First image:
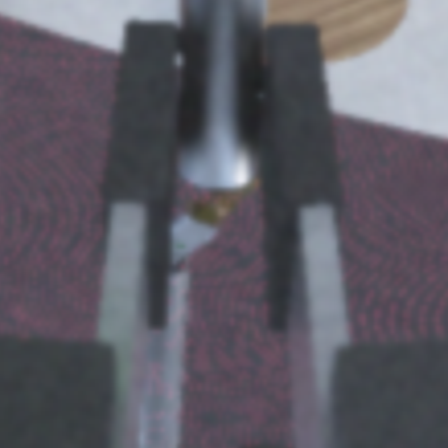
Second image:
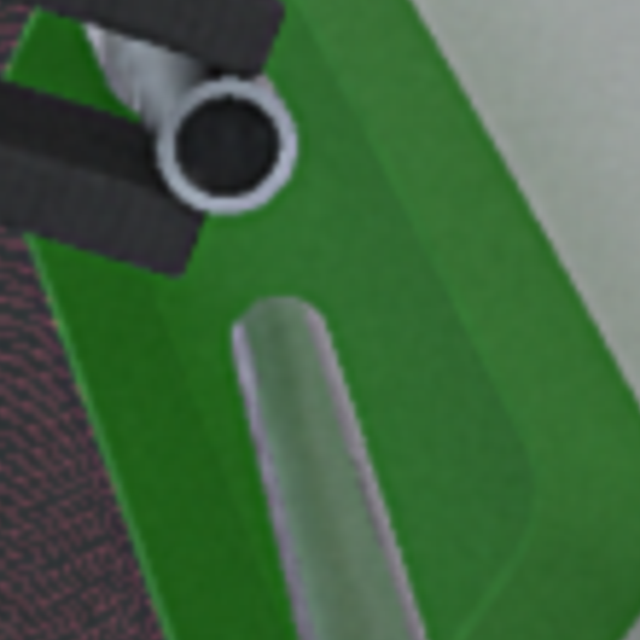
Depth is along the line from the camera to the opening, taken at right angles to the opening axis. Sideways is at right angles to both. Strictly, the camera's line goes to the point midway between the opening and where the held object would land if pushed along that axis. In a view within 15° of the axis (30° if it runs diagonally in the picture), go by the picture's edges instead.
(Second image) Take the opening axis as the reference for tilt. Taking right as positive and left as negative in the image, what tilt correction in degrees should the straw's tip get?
-3°
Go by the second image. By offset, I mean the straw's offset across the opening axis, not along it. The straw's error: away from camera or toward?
Away from the camera.
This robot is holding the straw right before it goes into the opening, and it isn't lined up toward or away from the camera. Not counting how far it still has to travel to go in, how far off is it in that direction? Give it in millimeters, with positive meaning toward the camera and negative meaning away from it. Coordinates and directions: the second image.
-7.6 mm
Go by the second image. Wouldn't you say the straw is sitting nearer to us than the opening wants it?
No
